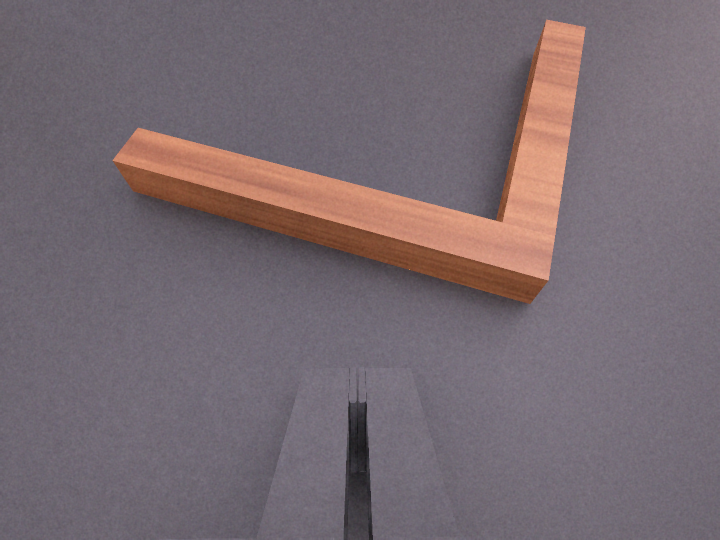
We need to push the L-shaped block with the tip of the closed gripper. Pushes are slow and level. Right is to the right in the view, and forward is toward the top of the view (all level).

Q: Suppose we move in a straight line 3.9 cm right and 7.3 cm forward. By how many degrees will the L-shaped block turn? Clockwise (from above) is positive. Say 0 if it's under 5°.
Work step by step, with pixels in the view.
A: The push goes from (357, 398) to (468, 187).
In the view, it goes mostly up.
The center of mass is at (424, 173). Projected to the push's height, it's at (423, 177).
The push's line passes right of the center of mass.
Pushing up, right of the center of mass, turns it counterclockwise.
Answer: -20
